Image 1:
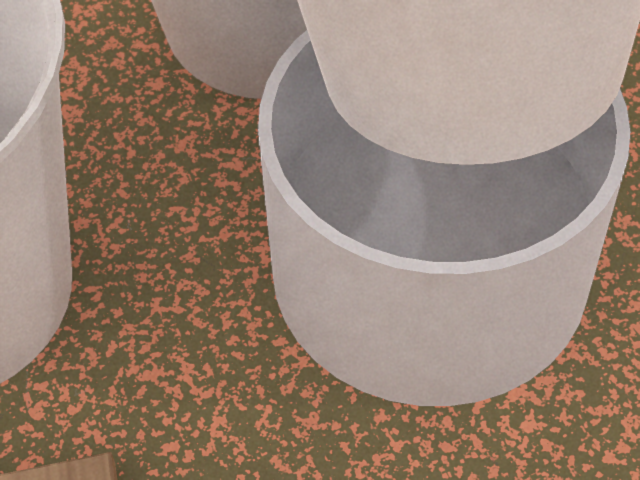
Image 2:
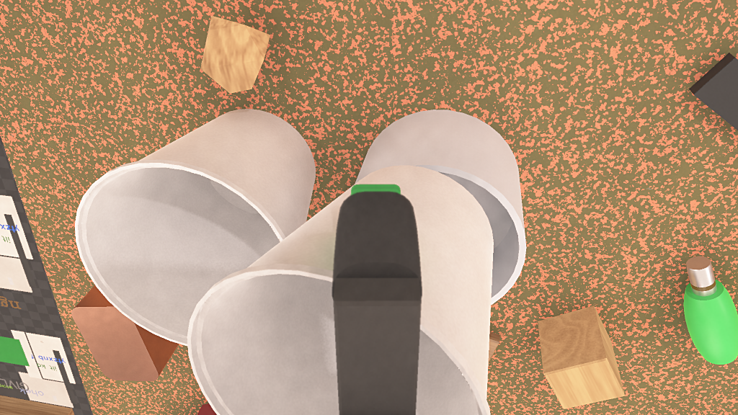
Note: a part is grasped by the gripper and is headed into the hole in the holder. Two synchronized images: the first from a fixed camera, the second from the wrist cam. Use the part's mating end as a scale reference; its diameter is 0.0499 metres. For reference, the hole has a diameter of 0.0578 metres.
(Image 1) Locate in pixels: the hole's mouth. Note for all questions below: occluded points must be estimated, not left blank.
(442, 118)
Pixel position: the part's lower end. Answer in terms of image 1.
(472, 62)
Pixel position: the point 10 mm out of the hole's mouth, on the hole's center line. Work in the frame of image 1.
(446, 78)
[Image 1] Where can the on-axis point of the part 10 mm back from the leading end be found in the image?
(471, 14)
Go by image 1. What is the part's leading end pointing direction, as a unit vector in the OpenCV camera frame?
[0.11, 0.68, 0.72]
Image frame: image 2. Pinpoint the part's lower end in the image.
(414, 235)
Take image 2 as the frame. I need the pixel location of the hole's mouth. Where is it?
(429, 248)
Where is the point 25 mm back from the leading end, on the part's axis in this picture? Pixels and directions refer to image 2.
(390, 282)
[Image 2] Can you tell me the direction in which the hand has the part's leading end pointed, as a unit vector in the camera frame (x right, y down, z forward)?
[0.34, -0.50, 0.80]
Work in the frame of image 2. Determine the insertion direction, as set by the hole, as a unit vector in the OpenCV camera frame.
[0.17, -0.52, 0.84]
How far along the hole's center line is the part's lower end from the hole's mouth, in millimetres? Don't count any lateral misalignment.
5.2 mm
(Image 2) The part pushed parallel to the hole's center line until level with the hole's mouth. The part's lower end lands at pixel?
(416, 226)
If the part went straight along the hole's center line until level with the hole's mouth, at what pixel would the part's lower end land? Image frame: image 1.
(470, 82)
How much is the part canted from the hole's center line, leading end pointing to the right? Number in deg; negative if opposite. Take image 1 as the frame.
6
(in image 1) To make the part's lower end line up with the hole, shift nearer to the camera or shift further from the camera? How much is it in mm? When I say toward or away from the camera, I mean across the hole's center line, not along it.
8.5 mm nearer
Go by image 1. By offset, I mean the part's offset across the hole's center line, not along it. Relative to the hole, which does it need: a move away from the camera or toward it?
toward
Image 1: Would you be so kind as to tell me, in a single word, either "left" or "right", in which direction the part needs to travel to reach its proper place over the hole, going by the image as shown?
left
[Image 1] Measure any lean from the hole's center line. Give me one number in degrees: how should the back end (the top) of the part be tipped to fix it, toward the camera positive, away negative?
+8°
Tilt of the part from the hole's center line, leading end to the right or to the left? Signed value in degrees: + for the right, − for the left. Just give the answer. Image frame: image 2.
10
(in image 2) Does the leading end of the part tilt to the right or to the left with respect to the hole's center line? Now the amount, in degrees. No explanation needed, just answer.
10° right
